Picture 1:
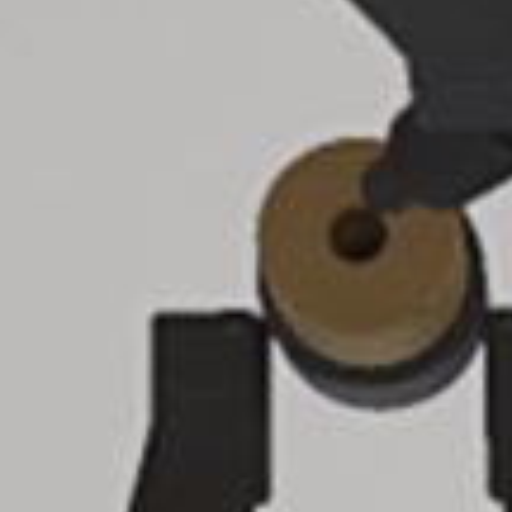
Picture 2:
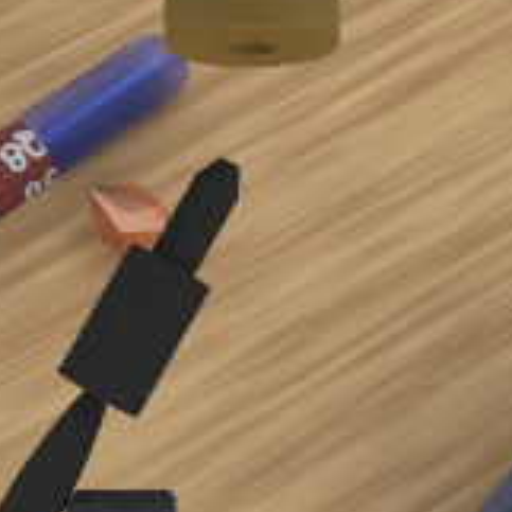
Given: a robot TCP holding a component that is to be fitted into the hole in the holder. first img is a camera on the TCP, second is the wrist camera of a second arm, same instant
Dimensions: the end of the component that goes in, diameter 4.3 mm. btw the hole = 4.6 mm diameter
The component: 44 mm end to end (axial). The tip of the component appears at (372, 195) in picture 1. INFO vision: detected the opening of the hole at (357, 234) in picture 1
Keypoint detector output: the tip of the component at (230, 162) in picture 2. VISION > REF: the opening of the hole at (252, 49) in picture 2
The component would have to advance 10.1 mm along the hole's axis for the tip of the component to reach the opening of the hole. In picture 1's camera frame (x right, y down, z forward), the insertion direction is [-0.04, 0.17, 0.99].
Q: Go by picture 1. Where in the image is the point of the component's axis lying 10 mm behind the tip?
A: (436, 156)
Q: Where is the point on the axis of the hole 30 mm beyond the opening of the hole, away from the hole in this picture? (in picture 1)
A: (316, 111)
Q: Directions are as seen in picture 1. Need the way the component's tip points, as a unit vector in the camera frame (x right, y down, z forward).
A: [-0.53, 0.18, 0.83]
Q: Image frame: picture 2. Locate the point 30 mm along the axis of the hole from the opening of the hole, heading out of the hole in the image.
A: (254, 395)
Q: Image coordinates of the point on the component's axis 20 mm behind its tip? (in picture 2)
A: (114, 365)
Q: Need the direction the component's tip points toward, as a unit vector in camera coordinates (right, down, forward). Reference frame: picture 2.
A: [0.50, -0.85, 0.17]
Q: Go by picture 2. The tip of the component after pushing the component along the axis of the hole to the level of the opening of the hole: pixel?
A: (230, 49)
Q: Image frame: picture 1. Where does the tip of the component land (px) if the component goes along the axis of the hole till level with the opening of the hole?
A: (383, 232)
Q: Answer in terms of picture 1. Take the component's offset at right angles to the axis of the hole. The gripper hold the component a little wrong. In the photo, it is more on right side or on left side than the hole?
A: Right side
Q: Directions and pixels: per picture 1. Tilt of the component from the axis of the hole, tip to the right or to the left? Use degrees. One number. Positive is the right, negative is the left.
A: -29
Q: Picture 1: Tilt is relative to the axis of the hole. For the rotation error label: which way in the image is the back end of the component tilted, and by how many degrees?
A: Right, 29°
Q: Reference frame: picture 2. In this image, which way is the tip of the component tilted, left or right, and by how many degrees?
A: Right, 30 degrees
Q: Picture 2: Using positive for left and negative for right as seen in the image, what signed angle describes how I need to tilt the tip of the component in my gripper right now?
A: 30°
